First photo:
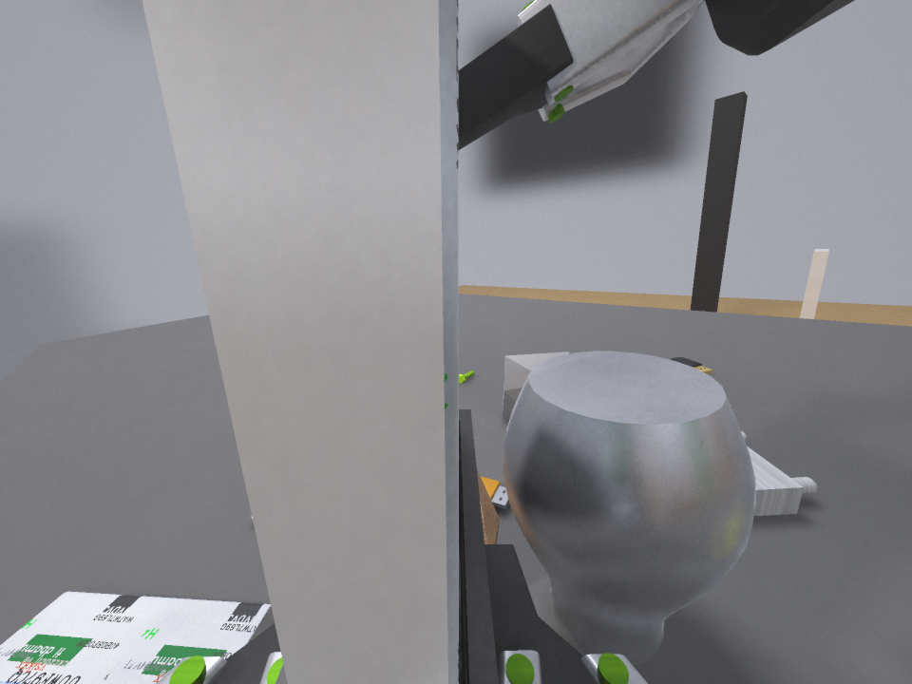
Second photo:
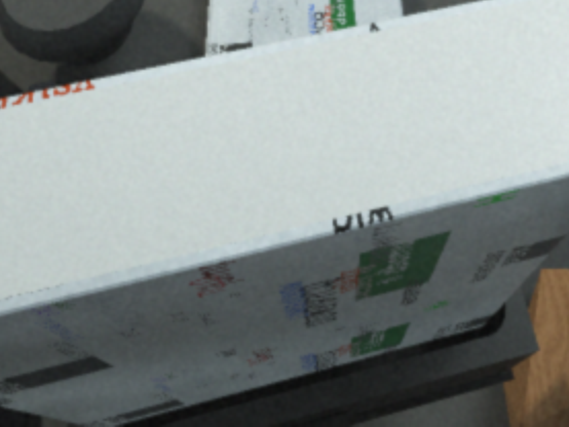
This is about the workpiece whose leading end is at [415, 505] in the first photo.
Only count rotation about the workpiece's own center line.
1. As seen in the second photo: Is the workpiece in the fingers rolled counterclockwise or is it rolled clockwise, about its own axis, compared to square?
counterclockwise
